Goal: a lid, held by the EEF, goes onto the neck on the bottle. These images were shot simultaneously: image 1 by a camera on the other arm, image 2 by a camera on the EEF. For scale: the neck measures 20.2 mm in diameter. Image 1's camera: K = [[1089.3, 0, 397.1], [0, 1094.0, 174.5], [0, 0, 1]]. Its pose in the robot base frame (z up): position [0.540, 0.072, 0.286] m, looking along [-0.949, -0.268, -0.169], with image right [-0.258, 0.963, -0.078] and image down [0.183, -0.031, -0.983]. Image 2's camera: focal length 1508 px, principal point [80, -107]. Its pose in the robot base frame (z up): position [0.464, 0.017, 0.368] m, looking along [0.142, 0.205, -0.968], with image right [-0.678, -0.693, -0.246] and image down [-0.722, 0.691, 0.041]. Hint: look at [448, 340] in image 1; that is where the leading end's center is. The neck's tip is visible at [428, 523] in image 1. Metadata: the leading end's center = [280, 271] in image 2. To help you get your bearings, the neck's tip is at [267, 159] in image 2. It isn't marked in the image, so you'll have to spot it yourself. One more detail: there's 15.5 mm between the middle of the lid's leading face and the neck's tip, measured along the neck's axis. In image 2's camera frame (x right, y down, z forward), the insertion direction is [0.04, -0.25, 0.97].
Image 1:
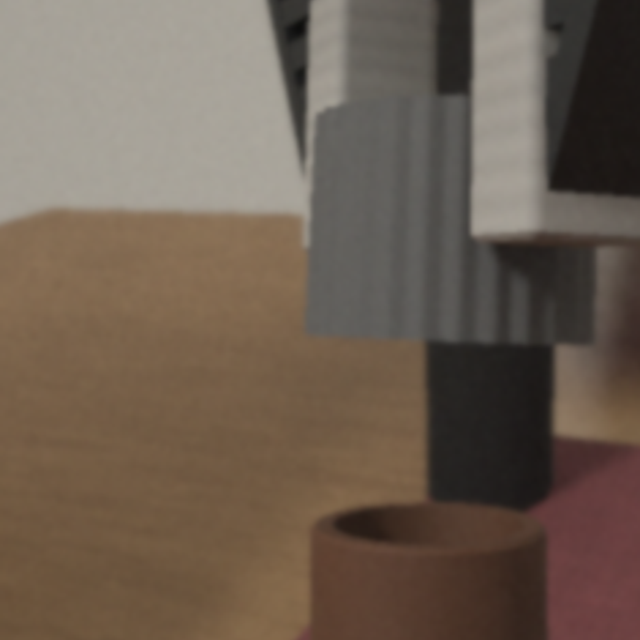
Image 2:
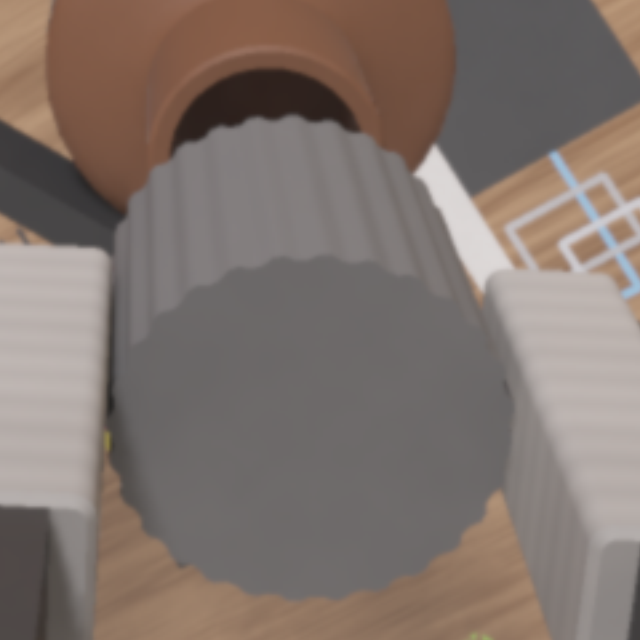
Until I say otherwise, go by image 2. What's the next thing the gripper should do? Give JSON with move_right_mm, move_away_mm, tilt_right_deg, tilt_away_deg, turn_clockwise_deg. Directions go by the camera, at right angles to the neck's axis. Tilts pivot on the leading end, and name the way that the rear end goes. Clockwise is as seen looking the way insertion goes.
{"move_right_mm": 0.6, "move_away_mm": -1.9, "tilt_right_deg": 0, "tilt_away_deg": -3, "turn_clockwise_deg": 0}
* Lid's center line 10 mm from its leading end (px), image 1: [452, 227]
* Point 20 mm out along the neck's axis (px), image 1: [427, 289]
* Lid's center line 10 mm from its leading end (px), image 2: [294, 348]
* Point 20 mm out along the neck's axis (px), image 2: [289, 276]
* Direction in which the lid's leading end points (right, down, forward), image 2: [0.03, -0.29, 0.96]
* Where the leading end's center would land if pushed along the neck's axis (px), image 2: [264, 181]
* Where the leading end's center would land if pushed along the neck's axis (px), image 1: [449, 521]
